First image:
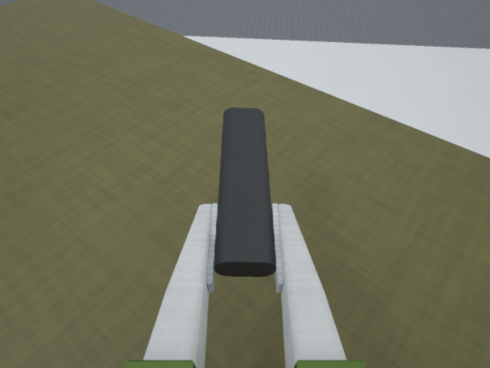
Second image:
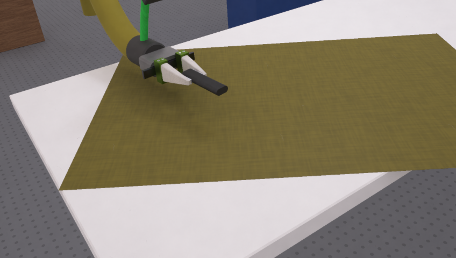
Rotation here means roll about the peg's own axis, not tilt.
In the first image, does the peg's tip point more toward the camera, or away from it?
away
